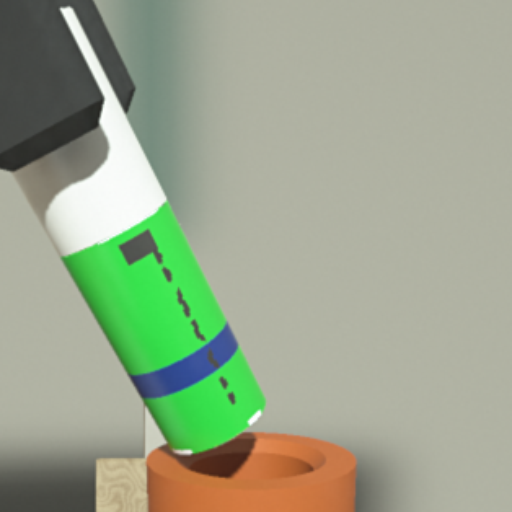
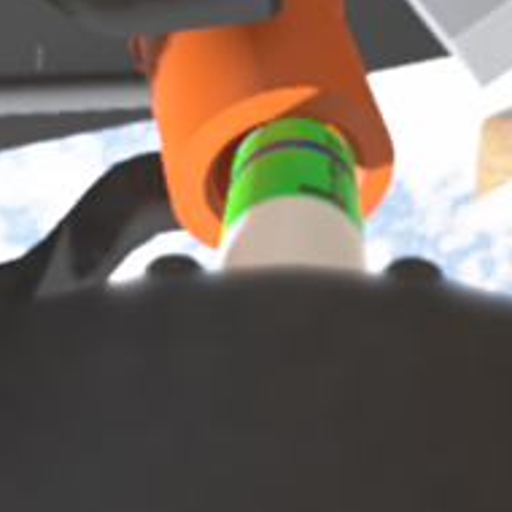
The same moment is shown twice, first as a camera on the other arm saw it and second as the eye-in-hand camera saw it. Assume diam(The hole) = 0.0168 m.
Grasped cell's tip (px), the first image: x=218, y=424
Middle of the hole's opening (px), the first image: x=251, y=457
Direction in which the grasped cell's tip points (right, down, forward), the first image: [0.43, 0.81, 0.41]
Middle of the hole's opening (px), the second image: x=285, y=178
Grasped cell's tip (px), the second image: x=294, y=176
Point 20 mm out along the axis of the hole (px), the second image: x=322, y=301
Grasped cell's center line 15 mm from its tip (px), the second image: x=294, y=219
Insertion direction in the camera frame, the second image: [-0.21, -0.63, 0.75]
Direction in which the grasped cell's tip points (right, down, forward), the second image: [0.00, -0.25, 0.97]
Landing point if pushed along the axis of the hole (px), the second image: x=286, y=151
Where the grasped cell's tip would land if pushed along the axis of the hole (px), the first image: x=218, y=456
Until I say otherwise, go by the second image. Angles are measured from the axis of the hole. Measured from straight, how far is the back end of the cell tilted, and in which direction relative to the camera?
27°, toward the camera
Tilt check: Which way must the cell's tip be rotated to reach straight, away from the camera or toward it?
The tip must be rotated 27° toward the camera.
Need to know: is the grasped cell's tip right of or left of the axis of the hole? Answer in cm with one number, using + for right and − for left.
0.12
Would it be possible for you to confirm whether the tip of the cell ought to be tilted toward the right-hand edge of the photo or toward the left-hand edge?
It ought to be tilted toward the left-hand edge.
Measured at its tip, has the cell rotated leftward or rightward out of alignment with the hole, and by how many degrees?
Rightward, 6°
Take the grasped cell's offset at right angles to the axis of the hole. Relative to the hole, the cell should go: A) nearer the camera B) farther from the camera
B
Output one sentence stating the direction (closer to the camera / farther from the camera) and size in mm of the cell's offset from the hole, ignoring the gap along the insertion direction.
The cell is 4.2 mm closer to the camera.
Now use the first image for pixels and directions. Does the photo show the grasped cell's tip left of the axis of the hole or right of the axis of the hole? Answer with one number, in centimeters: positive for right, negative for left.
-0.44
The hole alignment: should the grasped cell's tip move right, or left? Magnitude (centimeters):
0.44 cm right
